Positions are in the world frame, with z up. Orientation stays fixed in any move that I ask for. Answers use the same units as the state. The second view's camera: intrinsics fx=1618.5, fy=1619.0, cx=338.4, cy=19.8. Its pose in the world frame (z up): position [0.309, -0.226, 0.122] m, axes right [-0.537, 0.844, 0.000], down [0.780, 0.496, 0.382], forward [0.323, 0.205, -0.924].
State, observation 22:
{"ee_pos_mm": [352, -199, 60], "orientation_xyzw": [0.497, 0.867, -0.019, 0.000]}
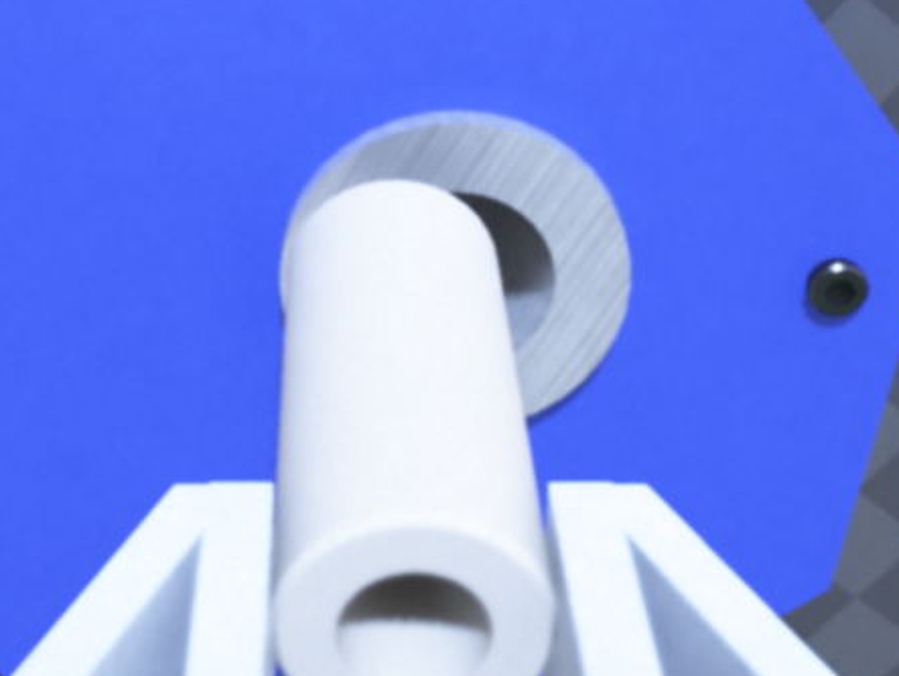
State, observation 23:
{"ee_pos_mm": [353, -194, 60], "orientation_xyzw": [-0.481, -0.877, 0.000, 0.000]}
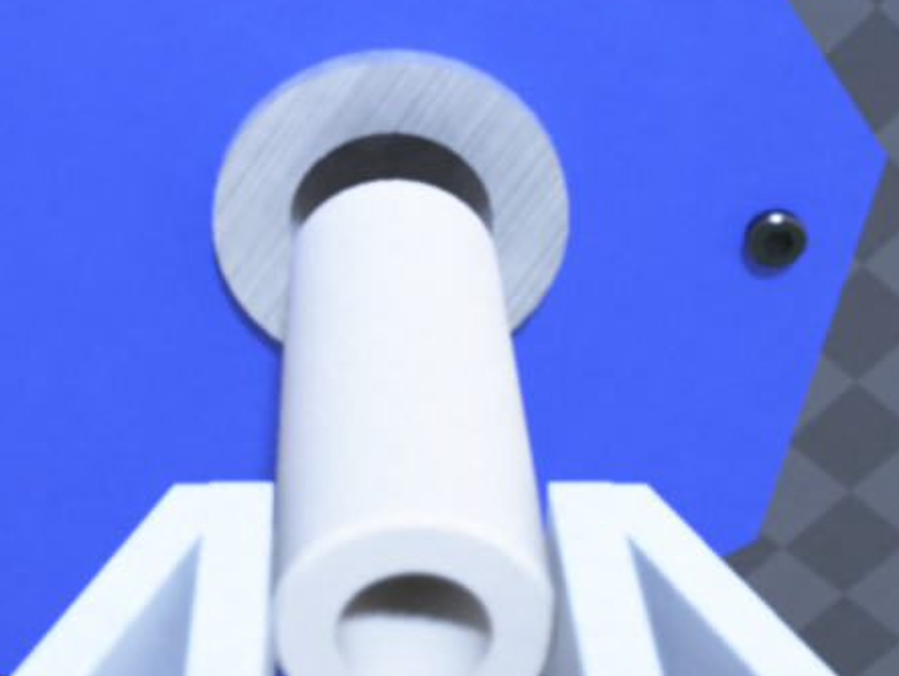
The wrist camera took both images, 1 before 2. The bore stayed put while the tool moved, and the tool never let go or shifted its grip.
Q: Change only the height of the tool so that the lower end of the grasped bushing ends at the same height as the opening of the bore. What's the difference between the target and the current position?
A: [0, 0, -6]

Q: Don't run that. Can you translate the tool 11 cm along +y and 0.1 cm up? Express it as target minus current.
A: [0, 110, 1]

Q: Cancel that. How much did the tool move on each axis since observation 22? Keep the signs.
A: [1, 5, 0]
